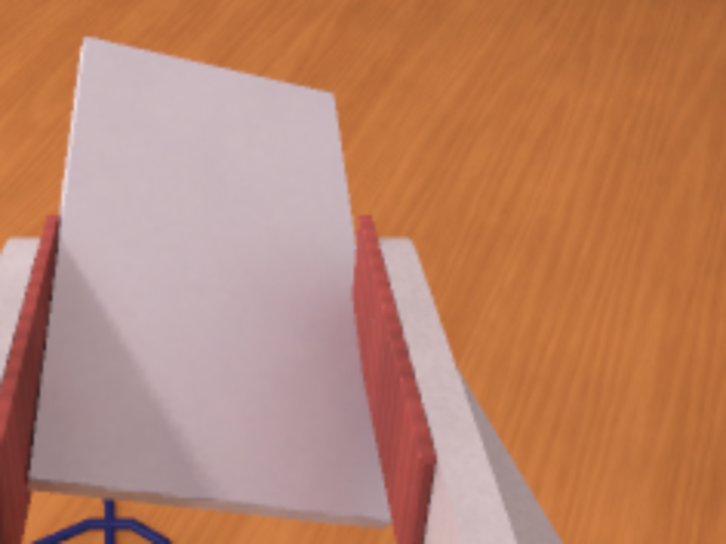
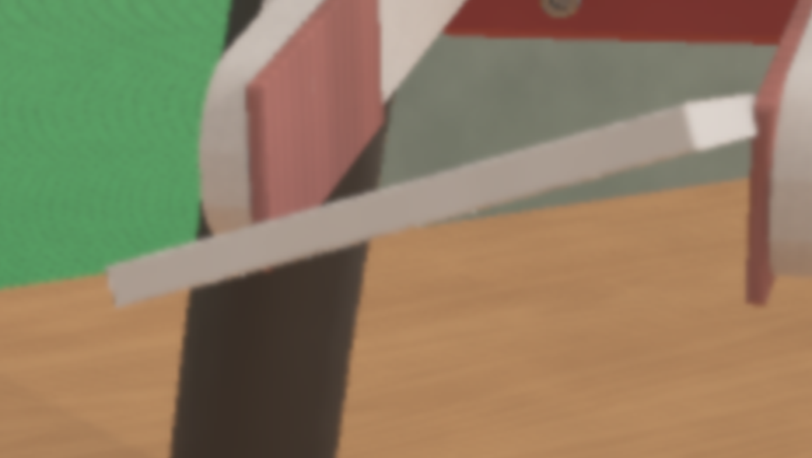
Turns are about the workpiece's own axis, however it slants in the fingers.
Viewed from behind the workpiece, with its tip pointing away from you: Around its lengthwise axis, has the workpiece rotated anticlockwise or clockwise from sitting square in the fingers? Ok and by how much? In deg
clockwise, 19 deg
